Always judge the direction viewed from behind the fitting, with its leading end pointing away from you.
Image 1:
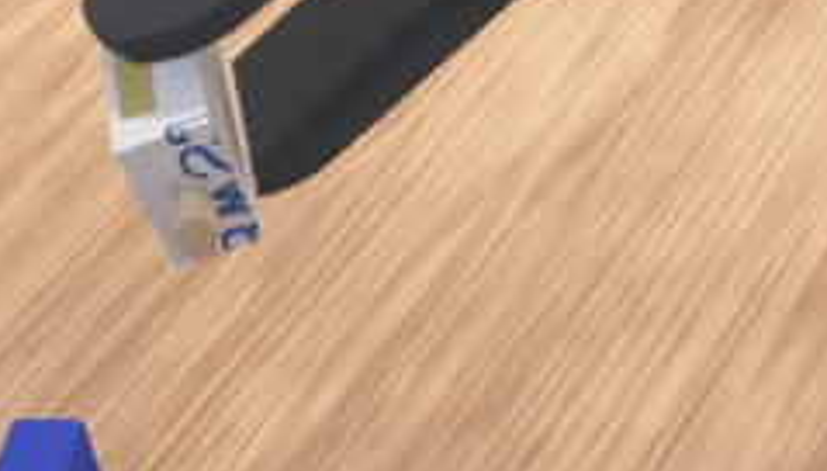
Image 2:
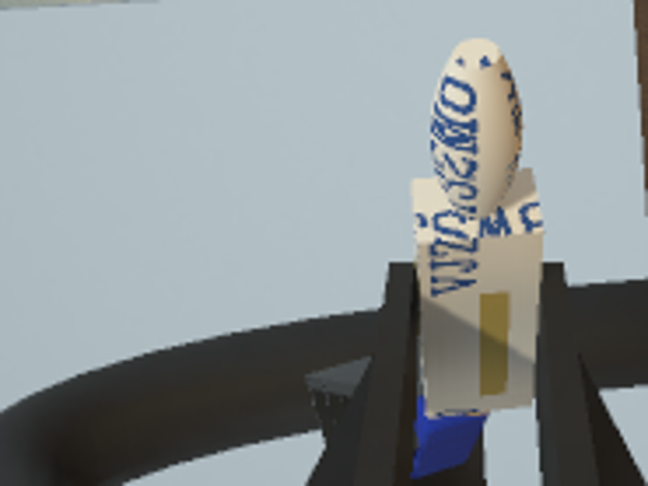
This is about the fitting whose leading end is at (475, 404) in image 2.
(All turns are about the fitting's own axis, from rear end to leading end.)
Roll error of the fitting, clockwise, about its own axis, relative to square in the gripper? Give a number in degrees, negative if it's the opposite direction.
-7
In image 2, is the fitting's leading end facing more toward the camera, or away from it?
away
